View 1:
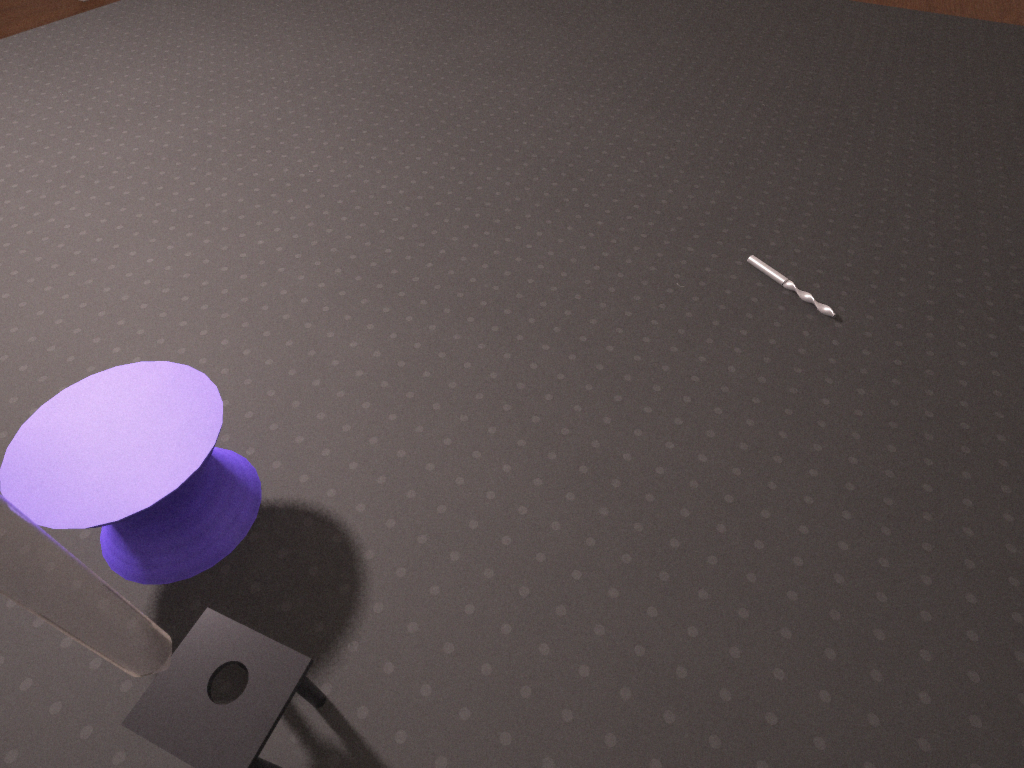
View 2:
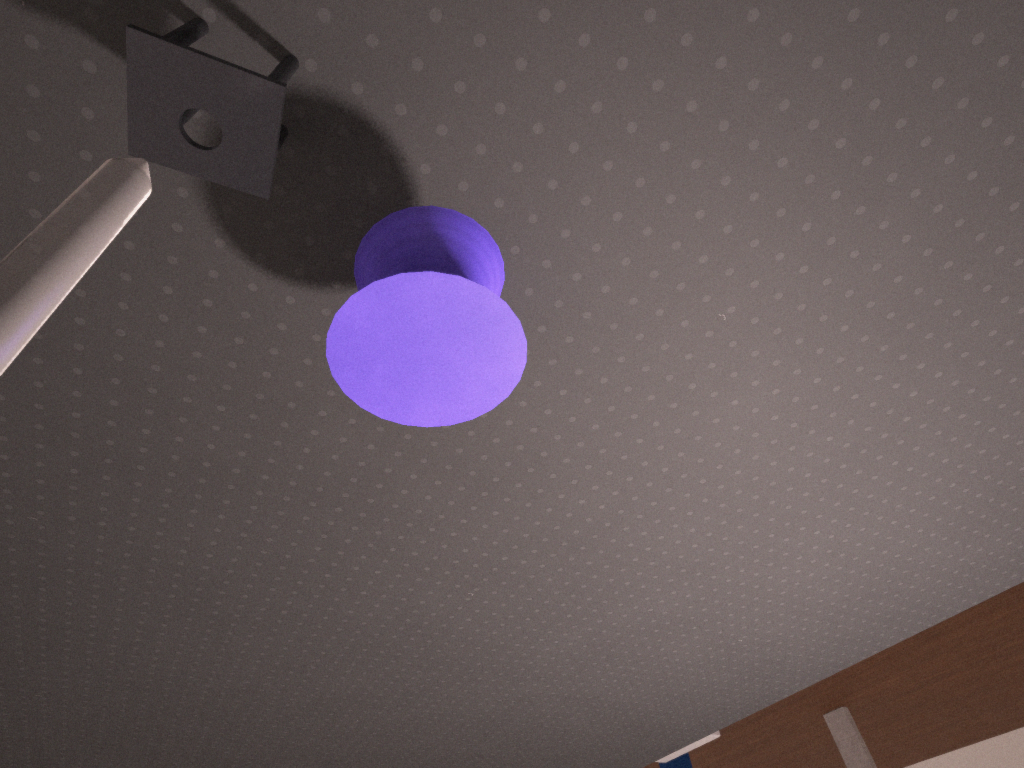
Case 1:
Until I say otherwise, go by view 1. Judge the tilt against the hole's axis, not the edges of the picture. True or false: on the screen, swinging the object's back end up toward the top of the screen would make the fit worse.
True
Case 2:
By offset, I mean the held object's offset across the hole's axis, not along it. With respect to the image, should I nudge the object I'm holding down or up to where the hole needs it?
up
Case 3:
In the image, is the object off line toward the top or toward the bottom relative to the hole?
Toward the bottom
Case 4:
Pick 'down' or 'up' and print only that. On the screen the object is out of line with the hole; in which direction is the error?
down
